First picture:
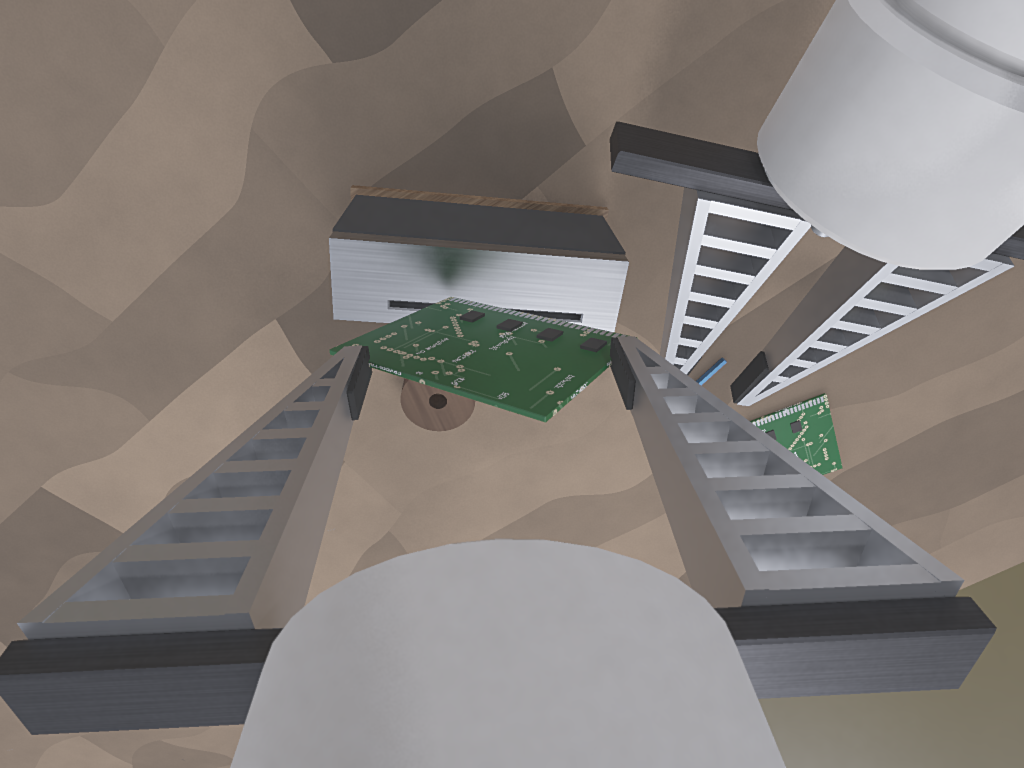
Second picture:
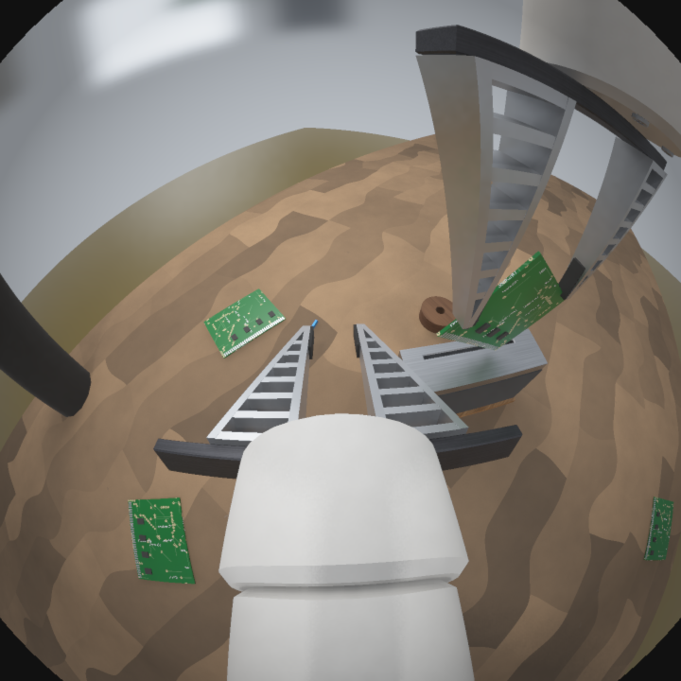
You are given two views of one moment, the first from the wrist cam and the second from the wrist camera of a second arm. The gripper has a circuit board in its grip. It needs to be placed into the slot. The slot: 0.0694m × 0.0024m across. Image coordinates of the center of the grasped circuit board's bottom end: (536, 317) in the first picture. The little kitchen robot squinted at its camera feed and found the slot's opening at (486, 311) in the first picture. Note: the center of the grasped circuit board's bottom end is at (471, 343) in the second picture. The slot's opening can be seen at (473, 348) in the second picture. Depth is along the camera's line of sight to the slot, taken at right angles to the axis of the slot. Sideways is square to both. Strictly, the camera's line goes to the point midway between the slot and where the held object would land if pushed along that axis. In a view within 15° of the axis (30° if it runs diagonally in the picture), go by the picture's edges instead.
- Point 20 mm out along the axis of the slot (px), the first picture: (487, 337)
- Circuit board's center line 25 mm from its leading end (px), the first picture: (493, 342)
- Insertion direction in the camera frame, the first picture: [-0.04, -0.52, 0.85]
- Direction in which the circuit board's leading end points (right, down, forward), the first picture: [0.54, -0.36, 0.76]
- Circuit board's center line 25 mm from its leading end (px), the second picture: (508, 317)
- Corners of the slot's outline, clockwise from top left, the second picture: (424, 355), (512, 339), (514, 342), (425, 358)
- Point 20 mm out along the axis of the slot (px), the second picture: (484, 328)
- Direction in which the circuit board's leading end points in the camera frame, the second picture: [-0.54, 0.53, 0.65]
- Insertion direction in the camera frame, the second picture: [0.03, 0.58, 0.81]
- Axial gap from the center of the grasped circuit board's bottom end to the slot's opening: 22.6 mm
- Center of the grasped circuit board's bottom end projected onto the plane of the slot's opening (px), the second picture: (458, 365)
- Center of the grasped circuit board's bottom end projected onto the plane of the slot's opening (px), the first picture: (531, 289)
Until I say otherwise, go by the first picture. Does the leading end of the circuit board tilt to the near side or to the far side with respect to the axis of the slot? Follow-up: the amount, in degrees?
10° to the far side
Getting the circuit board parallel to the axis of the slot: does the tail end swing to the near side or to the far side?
Far side
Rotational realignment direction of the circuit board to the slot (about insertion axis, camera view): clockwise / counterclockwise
clockwise
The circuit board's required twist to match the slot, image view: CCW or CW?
CW
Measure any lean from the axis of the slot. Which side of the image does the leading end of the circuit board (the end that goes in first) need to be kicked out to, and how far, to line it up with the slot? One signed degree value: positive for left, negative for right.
34°
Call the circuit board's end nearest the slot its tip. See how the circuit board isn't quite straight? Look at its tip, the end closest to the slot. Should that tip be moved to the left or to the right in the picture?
Left
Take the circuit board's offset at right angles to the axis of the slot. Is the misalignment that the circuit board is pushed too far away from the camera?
No
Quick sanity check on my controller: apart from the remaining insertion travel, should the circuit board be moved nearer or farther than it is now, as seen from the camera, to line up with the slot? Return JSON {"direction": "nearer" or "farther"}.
{"direction": "farther"}
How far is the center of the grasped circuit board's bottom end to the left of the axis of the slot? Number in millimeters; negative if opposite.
-16.7
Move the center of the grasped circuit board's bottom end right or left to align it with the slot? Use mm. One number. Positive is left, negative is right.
16.7
